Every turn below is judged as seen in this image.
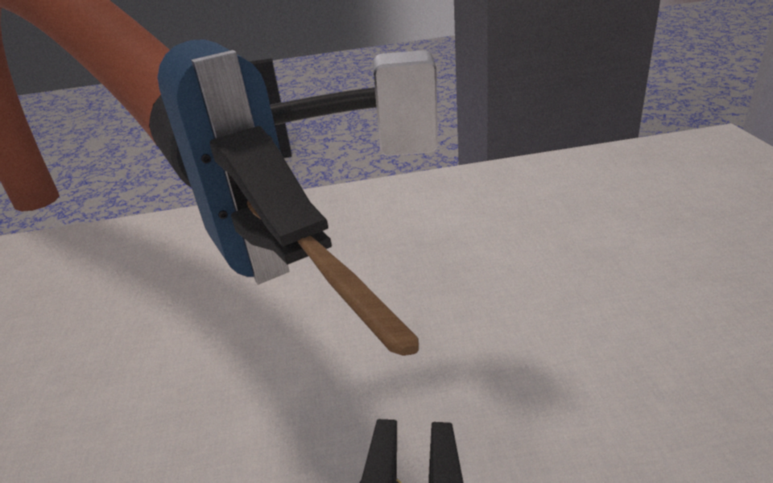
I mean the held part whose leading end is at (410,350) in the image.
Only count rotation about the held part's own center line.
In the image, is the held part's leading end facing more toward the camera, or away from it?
Toward

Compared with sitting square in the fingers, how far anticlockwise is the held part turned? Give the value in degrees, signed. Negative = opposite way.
-22
